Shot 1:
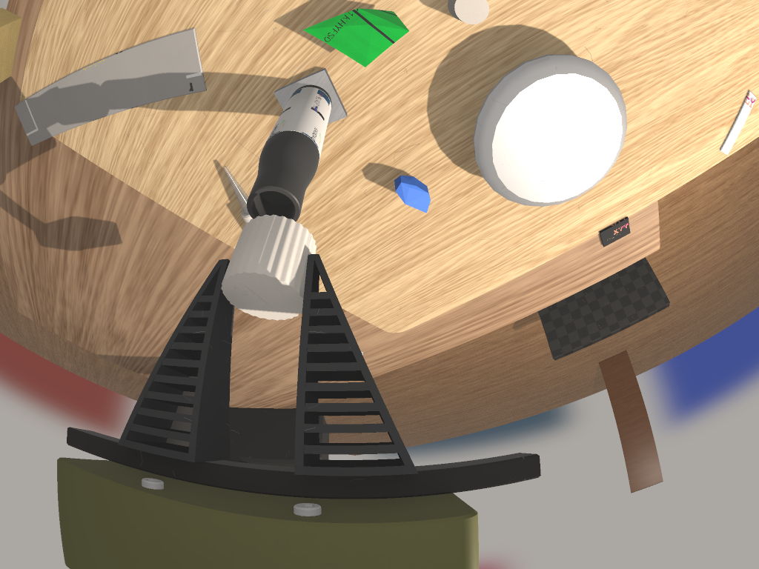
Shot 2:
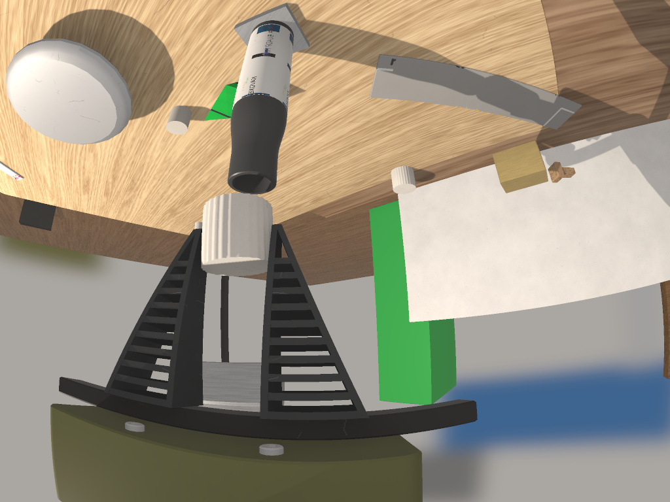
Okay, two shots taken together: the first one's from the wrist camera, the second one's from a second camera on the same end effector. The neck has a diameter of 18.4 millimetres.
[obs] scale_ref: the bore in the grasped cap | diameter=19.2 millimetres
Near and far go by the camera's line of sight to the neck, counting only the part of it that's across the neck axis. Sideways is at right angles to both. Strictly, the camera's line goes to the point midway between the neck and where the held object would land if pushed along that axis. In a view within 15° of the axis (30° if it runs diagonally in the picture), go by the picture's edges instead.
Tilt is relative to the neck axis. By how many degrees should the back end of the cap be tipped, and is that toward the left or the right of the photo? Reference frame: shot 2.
3°, toward the left.
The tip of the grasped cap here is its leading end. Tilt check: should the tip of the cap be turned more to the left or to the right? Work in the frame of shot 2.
right
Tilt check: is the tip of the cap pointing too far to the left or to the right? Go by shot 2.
left
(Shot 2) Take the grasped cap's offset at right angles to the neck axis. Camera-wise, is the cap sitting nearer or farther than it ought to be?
nearer
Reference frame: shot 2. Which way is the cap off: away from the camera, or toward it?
toward
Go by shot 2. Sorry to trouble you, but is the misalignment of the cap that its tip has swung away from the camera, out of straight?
Yes
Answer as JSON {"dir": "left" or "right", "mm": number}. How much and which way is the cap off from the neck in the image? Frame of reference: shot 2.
{"dir": "left", "mm": 4.3}
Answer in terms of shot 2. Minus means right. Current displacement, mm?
4.3 mm
